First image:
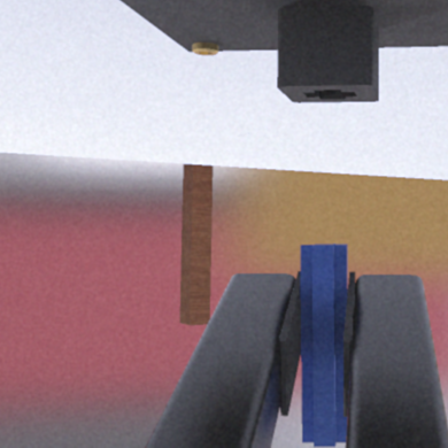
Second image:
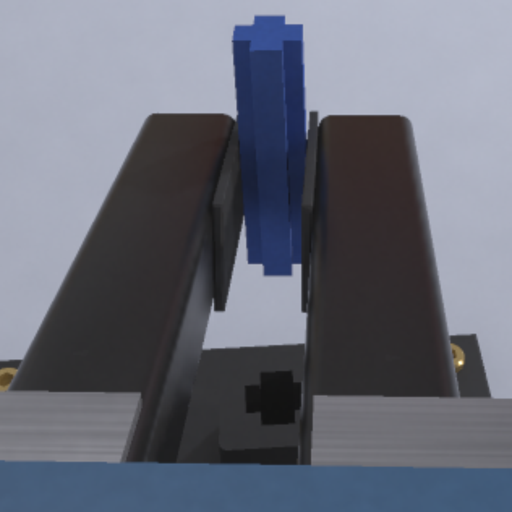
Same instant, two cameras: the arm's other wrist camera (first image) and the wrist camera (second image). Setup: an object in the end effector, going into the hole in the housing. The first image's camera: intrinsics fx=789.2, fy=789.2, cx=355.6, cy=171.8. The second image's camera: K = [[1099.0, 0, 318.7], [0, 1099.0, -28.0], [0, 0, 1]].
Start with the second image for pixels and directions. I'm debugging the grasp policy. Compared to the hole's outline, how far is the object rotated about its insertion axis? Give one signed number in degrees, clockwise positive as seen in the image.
5°

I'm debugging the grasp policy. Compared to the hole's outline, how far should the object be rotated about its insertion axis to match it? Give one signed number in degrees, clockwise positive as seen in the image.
-5°

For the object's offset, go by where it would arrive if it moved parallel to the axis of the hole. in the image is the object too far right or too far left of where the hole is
too far right

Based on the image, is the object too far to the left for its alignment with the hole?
No

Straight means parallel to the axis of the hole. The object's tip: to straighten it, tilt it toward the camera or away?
Away, by 2°.

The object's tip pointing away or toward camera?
toward

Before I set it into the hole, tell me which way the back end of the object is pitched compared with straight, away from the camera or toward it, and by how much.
Away from the camera by 2°

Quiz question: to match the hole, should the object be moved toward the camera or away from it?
Toward it

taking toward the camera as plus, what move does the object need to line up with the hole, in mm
+1 mm
